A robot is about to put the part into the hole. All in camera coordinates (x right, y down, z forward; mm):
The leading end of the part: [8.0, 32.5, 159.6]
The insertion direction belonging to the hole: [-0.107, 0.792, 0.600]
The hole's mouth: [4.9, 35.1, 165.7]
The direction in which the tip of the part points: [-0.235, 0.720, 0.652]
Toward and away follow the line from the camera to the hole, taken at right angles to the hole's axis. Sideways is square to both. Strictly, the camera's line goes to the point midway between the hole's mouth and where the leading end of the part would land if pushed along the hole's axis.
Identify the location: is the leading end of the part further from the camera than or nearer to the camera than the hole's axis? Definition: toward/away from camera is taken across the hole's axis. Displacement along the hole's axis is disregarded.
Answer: Nearer

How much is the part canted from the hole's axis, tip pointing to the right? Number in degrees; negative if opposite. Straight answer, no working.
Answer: -8

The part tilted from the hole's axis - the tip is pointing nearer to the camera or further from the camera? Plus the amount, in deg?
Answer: Further, 3°

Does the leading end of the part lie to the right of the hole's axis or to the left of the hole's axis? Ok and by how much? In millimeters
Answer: Right, 3 mm
